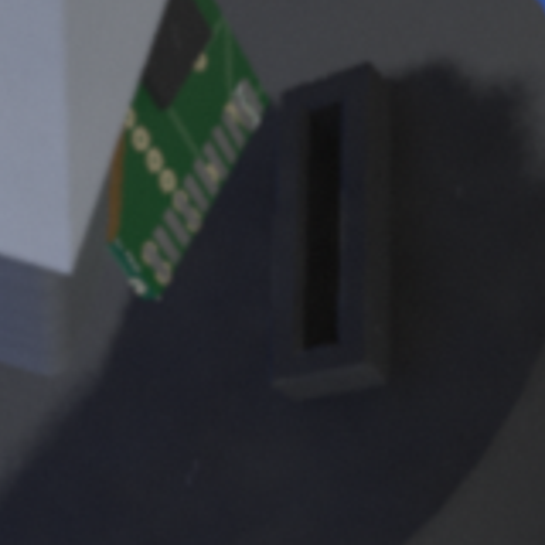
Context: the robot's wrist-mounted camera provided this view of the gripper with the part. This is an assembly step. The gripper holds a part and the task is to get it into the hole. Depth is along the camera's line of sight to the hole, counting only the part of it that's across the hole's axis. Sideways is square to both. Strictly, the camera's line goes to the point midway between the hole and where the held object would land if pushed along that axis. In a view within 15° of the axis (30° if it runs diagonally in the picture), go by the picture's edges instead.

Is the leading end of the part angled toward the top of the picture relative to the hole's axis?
no
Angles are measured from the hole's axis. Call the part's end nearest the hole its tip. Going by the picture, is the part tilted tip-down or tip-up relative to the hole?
tip-down
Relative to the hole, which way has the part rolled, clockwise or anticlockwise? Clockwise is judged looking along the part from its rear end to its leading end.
clockwise
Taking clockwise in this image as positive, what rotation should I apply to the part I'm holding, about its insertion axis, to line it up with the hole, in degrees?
-13°
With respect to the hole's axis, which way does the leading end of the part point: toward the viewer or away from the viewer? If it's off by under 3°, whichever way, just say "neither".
toward
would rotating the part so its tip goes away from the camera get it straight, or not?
yes
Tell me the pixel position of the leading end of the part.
(209, 197)
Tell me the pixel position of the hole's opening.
(319, 218)
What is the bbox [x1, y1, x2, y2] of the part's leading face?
[144, 102, 270, 300]
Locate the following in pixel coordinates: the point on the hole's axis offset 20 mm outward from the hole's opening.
(212, 111)
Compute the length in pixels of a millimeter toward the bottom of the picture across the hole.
10.9
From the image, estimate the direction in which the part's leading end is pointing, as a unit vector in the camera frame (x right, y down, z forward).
[0.53, 0.59, 0.61]
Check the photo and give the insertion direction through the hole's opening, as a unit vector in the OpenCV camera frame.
[0.60, 0.28, 0.75]
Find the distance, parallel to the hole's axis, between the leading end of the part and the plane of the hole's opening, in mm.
14.7 mm
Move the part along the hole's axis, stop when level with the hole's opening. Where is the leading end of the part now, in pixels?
(288, 267)
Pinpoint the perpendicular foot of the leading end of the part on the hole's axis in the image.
(244, 143)
